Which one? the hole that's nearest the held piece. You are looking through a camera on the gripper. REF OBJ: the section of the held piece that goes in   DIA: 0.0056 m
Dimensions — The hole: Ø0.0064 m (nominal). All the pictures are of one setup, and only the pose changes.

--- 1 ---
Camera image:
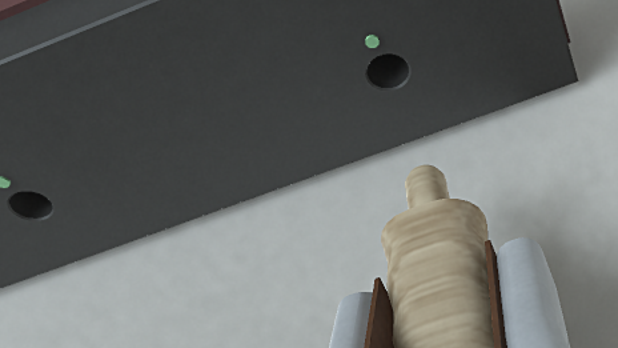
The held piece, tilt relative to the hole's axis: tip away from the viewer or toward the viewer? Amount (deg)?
0°
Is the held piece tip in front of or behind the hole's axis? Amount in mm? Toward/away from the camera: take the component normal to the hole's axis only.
behind, 1 mm
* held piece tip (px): (424, 176)

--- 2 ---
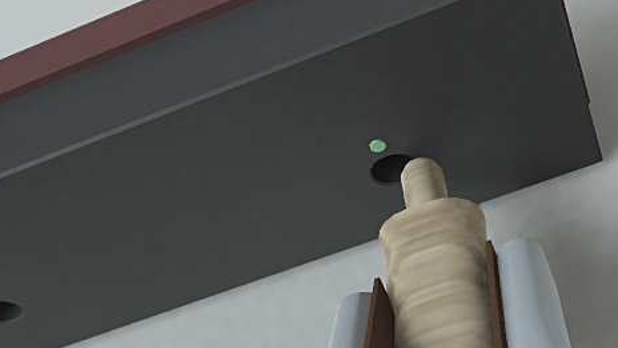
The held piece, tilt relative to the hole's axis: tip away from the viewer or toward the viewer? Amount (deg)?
away, 4°
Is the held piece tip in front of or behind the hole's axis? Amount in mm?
in front, 1 mm
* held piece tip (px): (420, 169)

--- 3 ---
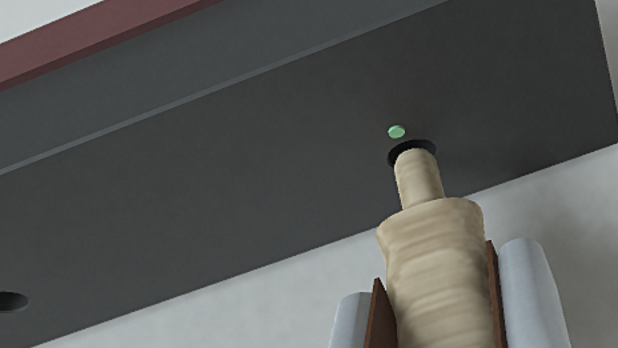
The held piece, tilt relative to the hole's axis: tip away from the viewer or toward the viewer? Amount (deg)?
0°
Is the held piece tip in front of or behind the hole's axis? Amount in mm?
0 mm
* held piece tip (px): (413, 158)

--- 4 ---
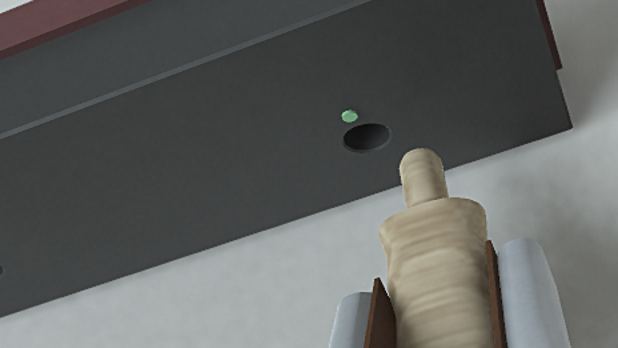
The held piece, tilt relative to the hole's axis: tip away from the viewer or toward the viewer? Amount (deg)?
away, 2°
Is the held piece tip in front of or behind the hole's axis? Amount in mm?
in front, 3 mm
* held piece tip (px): (419, 158)

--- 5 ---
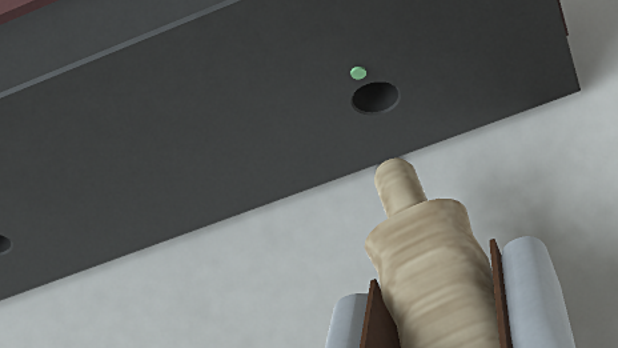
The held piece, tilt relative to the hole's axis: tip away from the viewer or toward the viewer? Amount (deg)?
away, 2°
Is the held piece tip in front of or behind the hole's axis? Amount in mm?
behind, 1 mm
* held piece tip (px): (391, 169)

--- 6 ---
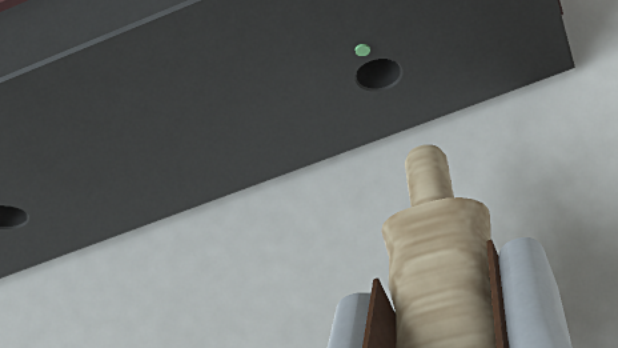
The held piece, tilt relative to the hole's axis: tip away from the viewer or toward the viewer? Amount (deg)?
toward, 1°
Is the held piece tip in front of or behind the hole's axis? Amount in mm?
in front, 3 mm
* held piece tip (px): (424, 154)
